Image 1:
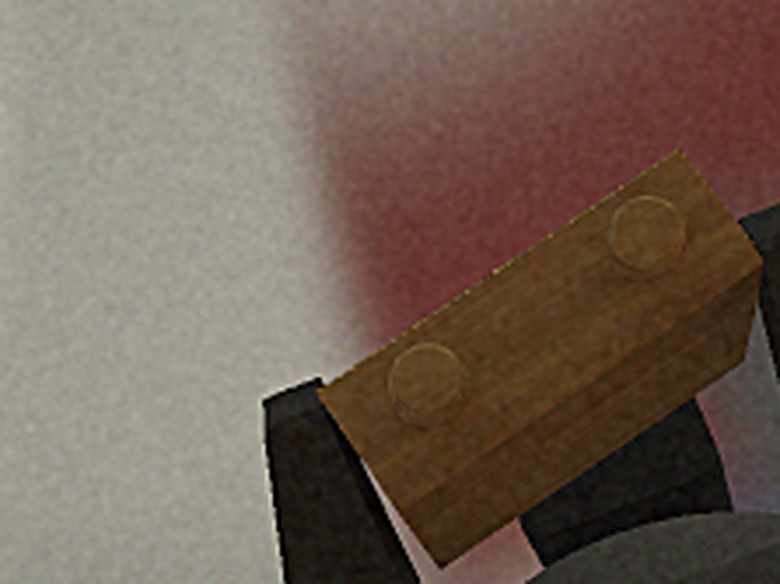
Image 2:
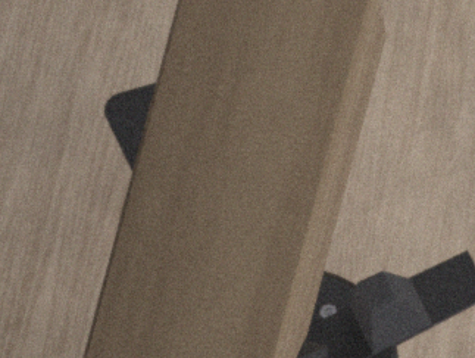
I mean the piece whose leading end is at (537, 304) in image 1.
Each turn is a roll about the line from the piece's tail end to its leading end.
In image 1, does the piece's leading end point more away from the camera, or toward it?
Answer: Toward
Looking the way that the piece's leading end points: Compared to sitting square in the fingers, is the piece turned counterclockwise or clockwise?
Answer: Clockwise
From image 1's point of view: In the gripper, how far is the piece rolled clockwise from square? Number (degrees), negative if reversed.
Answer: -14.9
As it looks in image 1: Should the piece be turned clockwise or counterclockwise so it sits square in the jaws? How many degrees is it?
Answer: 14.9° clockwise
